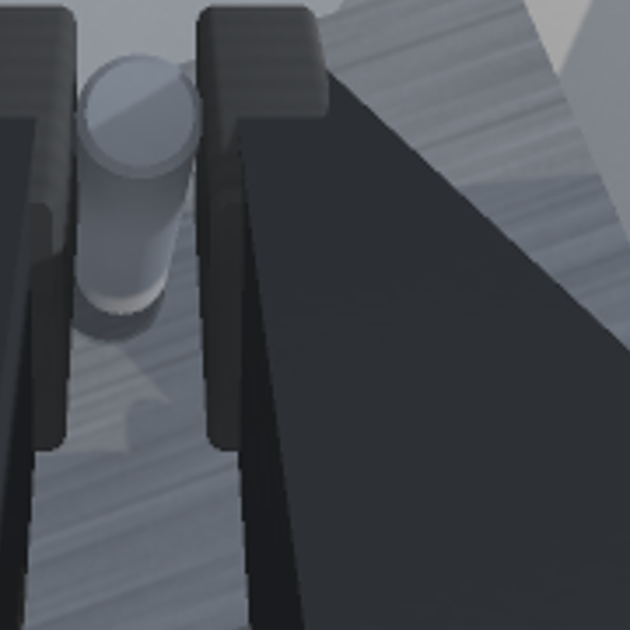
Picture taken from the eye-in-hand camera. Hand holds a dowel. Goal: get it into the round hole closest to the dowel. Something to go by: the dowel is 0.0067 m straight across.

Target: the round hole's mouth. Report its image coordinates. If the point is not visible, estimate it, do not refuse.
(107, 288)
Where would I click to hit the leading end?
(121, 269)
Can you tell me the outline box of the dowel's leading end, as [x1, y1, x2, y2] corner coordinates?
[82, 231, 159, 307]
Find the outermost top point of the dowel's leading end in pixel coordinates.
(121, 231)
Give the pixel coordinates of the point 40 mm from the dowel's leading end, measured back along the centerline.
(136, 141)
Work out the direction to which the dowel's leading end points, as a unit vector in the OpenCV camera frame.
[-0.03, 0.31, 0.95]
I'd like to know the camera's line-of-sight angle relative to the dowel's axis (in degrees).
10.1°
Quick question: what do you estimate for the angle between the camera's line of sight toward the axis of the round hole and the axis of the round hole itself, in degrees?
11.6°
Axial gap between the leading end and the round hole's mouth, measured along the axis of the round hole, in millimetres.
Hard to tell from nearly end-on: probably 0 to 9 mm. A look from the side would help.
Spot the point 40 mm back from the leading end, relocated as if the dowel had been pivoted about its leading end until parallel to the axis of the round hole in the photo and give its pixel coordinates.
(116, 116)
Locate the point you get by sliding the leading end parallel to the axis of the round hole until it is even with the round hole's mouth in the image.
(121, 283)
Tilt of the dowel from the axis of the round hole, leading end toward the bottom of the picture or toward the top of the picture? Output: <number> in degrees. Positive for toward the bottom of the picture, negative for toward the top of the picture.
-2.0
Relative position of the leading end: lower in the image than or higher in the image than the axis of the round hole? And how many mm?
higher, 0.4 mm
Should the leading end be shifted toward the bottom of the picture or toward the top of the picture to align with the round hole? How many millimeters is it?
down, 0.4 mm
